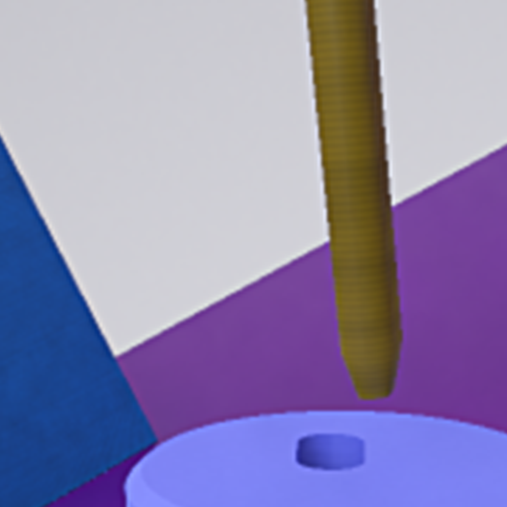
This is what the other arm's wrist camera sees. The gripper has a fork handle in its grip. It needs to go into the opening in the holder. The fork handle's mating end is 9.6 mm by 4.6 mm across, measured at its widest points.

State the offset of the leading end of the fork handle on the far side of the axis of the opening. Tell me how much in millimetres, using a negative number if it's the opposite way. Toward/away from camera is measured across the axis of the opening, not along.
1.8
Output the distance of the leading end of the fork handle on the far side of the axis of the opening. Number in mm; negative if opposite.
1.8
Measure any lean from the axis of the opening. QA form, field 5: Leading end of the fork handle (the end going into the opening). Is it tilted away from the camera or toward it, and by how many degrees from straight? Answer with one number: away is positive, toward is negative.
-3°
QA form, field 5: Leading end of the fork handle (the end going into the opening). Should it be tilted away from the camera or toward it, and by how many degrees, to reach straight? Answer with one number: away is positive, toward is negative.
3°
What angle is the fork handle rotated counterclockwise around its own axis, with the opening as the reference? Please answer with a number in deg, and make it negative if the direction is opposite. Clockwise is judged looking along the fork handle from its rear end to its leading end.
-8
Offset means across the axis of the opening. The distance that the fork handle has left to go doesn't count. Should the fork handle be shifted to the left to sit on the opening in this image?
Yes
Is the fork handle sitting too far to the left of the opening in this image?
No
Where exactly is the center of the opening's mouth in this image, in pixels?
(330, 450)
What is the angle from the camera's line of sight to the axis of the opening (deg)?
74°
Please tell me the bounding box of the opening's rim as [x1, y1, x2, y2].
[295, 433, 365, 469]
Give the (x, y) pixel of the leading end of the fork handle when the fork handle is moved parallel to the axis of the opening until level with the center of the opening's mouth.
(376, 445)
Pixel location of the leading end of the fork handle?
(376, 392)
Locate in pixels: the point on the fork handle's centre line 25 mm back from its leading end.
(346, 68)
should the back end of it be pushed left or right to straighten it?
right
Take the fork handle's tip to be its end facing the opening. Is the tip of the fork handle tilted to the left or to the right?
The tip is tilted to the right.
